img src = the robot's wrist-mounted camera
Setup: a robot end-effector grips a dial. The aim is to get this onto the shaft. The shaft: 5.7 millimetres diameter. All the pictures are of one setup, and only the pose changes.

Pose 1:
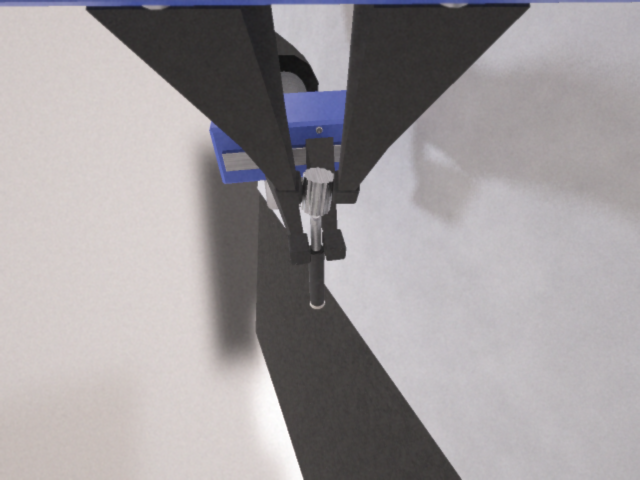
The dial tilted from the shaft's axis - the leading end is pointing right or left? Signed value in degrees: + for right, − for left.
-7
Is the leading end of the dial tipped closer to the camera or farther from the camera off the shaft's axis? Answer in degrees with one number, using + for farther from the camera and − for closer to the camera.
-2
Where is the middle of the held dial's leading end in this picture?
[315, 207]
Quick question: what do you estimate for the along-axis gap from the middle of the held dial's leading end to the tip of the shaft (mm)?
7.8 mm

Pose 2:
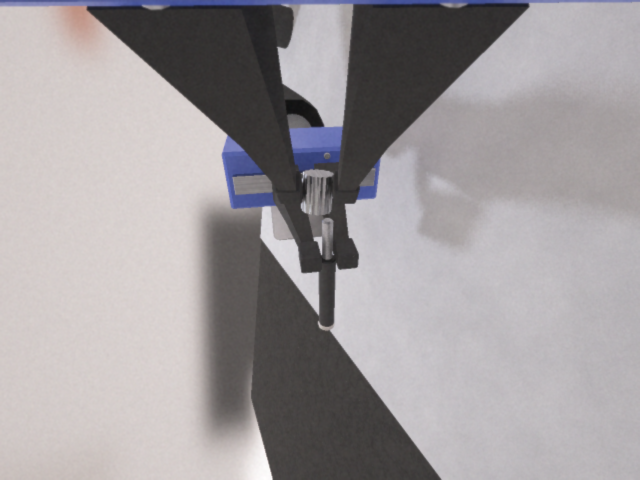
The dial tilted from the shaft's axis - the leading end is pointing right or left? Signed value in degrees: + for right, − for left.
-4
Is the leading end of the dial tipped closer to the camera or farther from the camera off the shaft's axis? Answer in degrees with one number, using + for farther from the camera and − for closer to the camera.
-6
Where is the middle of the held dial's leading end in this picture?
[316, 209]
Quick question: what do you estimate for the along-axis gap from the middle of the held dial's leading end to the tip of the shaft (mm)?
7.3 mm

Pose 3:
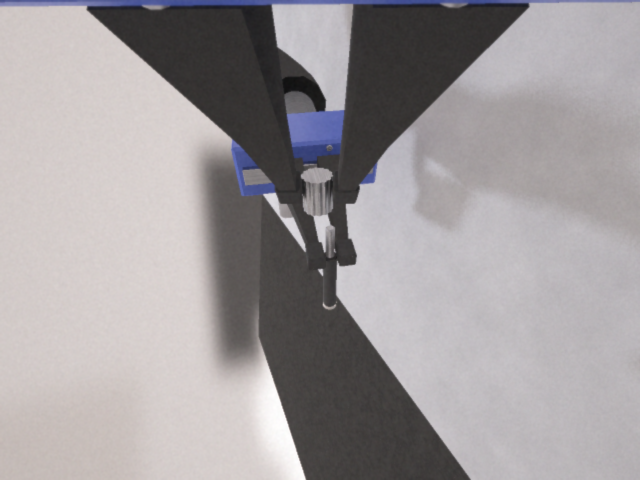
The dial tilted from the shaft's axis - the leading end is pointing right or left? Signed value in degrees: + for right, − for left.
1
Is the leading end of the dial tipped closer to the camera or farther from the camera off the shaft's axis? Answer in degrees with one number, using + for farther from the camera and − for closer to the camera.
-1
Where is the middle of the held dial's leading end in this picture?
[318, 207]
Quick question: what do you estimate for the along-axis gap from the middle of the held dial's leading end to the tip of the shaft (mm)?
27.8 mm

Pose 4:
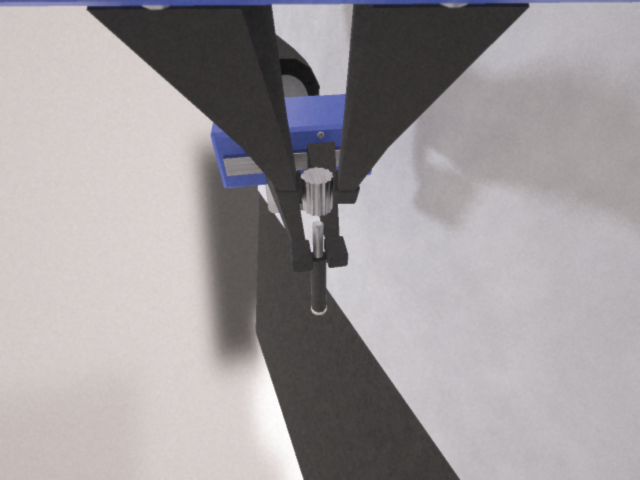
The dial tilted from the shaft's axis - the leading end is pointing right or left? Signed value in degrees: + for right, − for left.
0
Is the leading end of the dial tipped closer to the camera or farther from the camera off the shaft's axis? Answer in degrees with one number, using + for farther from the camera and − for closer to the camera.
0
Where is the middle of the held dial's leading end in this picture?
[317, 207]
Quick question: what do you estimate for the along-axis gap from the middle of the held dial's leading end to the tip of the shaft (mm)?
10.0 mm
